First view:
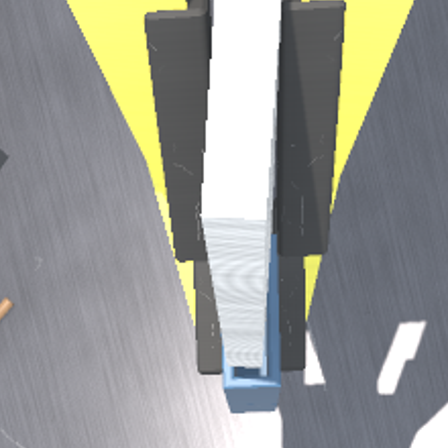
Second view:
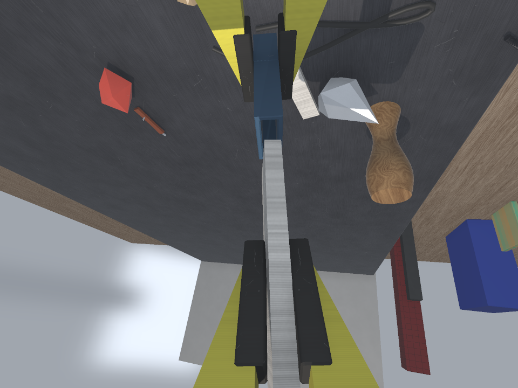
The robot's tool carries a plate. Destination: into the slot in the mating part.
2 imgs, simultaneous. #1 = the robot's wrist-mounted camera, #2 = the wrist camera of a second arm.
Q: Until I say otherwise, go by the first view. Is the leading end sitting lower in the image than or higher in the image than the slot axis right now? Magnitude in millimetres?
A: 0.0 mm
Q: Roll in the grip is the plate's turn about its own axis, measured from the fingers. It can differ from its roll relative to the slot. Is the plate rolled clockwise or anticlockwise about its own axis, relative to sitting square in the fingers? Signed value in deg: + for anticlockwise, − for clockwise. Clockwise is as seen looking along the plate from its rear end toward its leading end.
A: -6
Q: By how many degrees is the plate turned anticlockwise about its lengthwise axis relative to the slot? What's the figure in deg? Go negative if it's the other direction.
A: -6
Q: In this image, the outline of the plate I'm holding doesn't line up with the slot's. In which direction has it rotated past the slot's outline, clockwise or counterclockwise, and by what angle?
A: Clockwise, 6°.
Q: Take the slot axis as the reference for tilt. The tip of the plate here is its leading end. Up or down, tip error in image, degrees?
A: Down 3°
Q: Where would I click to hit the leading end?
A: [249, 301]
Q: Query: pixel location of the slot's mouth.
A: [249, 311]
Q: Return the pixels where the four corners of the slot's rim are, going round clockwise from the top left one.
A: [230, 247], [265, 245], [268, 374], [234, 376]
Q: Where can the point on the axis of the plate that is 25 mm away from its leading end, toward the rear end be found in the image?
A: [247, 261]
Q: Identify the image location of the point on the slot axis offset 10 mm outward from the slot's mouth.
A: [249, 300]
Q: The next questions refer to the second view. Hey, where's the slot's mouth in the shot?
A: [269, 140]
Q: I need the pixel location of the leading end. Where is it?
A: [270, 158]
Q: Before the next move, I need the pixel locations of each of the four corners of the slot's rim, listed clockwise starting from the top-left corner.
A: [260, 121], [277, 120], [277, 156], [263, 156]
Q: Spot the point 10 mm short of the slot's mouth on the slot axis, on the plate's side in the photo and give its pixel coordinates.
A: [270, 158]
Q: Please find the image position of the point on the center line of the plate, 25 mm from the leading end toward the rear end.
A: [273, 211]
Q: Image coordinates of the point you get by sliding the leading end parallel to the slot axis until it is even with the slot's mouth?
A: [269, 140]
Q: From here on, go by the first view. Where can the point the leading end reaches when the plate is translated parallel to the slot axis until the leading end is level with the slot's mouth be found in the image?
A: [249, 311]
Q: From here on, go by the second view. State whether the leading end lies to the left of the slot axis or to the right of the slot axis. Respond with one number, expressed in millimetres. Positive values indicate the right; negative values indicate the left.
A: 0.0
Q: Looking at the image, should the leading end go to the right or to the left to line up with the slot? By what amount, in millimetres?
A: 0.0 mm
